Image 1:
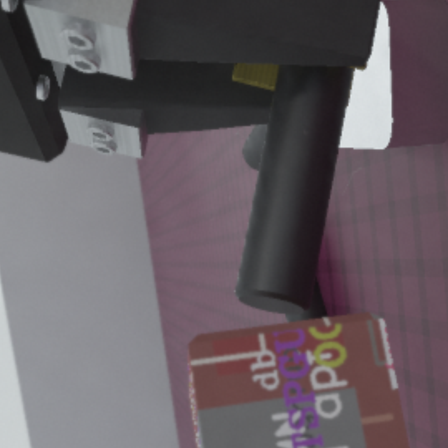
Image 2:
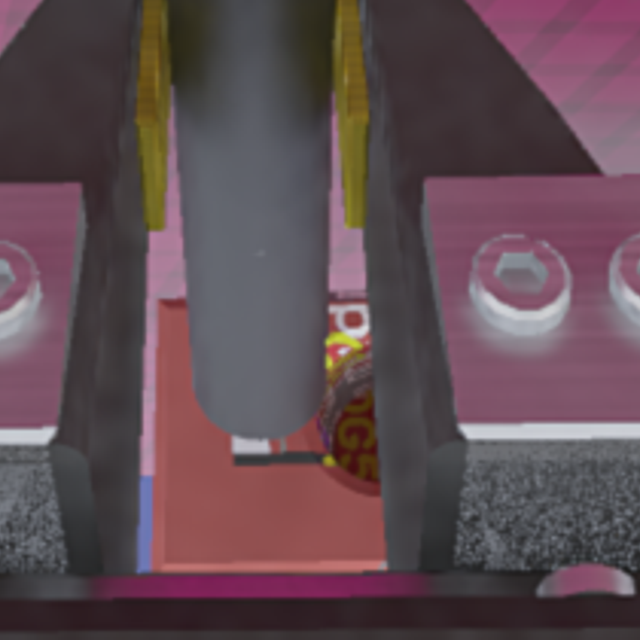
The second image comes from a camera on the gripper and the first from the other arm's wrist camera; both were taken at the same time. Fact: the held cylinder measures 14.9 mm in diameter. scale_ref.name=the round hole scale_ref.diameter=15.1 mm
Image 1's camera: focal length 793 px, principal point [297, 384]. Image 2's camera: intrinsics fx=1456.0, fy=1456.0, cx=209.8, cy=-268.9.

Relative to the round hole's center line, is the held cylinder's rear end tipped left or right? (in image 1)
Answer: right

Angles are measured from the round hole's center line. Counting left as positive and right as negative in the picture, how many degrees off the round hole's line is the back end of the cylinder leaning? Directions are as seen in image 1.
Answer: -20°

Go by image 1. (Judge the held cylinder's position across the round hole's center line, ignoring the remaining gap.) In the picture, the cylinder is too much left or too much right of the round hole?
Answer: Too much left

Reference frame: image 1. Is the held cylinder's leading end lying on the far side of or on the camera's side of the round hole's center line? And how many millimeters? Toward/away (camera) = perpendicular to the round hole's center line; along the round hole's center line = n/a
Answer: far side, 12.3 mm

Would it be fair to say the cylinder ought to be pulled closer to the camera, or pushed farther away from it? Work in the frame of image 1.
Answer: pulled

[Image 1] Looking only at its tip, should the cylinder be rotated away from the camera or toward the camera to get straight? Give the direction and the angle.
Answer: Toward the camera, 4°

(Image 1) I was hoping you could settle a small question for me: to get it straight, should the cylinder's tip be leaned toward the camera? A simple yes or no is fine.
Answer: Yes
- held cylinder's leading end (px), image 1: [271, 305]
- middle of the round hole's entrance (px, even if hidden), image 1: [284, 347]
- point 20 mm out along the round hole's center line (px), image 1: [265, 240]
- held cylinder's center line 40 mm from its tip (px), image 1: [307, 112]
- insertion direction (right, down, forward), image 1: [0.17, 0.97, -0.18]
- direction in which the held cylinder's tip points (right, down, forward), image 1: [-0.18, 0.98, -0.12]
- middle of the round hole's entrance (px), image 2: [379, 408]
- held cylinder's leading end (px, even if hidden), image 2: [259, 380]
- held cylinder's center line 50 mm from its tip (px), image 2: [251, 62]
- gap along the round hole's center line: 11.6 mm
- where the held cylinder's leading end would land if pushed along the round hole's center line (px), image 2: [272, 403]
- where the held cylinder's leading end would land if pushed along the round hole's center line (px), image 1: [281, 362]
